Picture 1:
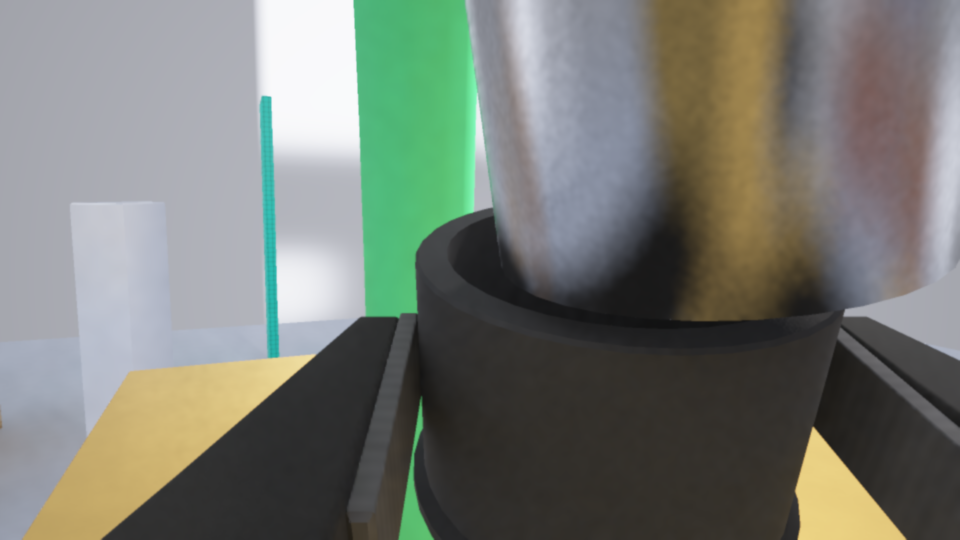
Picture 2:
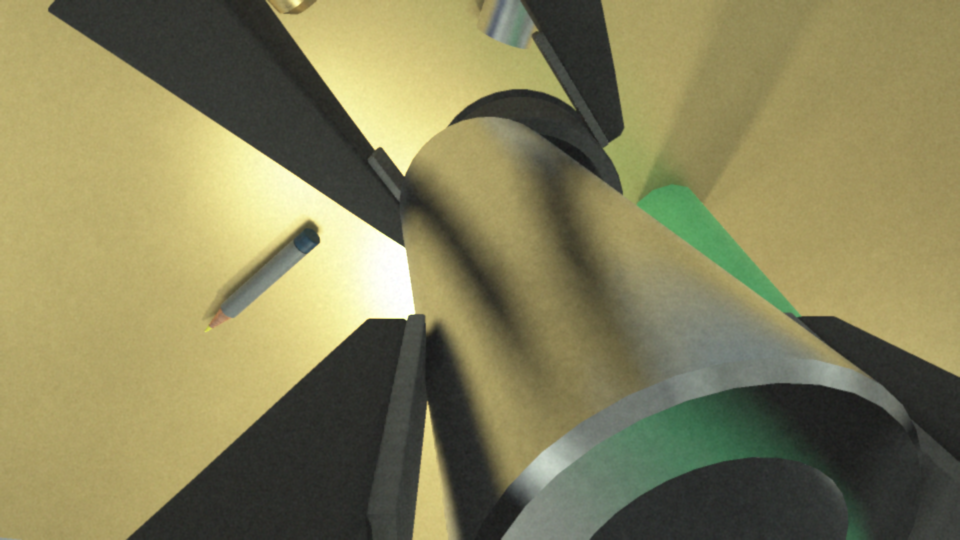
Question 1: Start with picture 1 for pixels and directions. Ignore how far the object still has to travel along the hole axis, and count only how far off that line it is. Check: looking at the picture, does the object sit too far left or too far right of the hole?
Too far right
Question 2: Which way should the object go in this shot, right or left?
It should go left.
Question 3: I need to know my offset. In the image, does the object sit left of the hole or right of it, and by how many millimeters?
Right of it, 8.4 mm
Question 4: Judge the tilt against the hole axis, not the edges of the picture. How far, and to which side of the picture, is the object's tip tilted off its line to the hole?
9° to the right
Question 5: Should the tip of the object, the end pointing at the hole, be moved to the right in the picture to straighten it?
No
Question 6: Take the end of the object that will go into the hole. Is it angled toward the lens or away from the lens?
Toward the lens
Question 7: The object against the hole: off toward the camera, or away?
toward the camera
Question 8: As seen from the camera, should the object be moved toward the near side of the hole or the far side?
far
